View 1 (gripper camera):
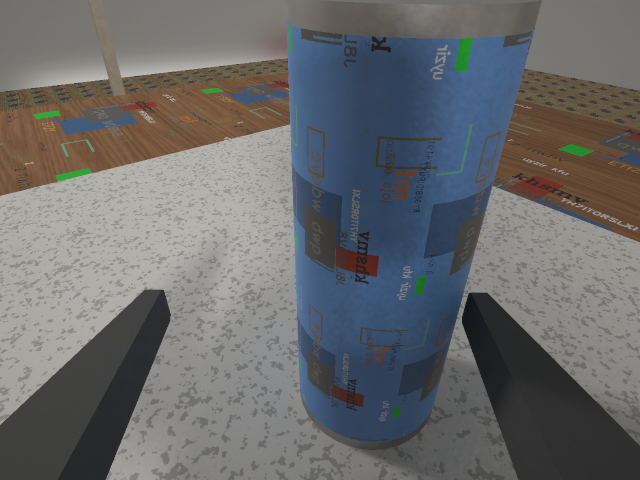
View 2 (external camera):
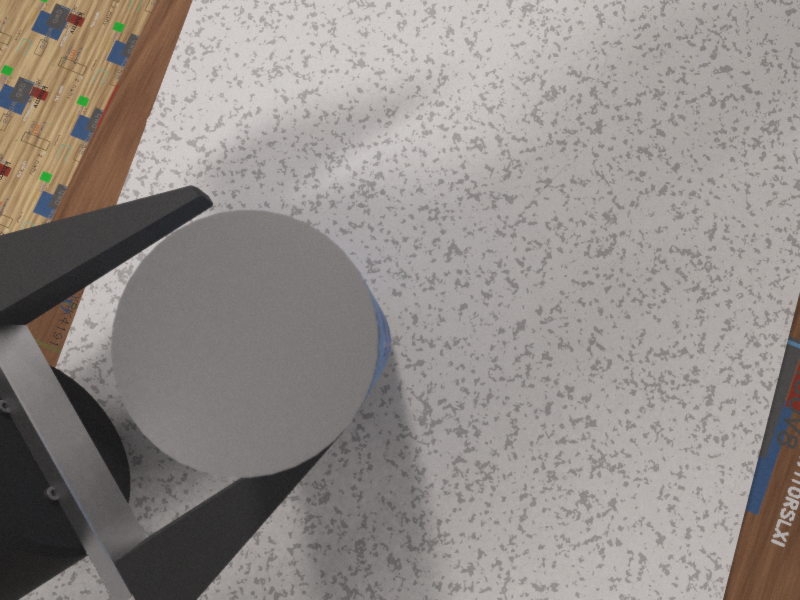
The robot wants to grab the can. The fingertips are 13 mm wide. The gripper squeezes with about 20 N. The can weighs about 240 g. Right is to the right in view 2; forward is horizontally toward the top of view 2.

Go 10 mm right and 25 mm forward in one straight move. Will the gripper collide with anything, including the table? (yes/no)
yes
